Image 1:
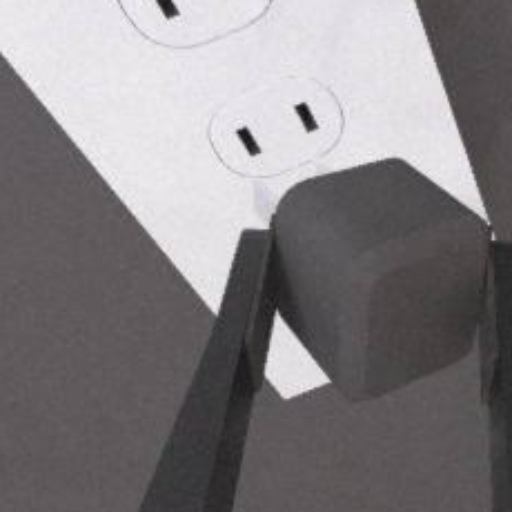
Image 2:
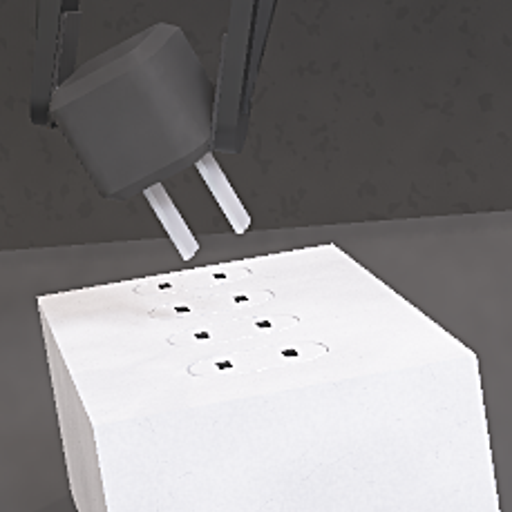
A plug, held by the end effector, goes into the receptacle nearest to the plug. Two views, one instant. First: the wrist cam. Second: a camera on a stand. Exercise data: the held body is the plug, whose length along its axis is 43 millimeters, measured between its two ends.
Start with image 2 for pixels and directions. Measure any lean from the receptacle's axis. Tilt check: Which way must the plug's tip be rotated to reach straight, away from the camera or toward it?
The tip must be rotated 2.3° toward the camera.
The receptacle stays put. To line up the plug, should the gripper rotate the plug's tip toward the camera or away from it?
Rotate the tip 2.3° toward the camera.
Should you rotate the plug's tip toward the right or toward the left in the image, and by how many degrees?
Toward the left, 21.4°
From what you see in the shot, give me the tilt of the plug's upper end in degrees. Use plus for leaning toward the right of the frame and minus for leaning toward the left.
-21.4°
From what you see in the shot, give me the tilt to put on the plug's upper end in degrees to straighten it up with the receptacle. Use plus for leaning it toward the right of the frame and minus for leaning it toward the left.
21.4°
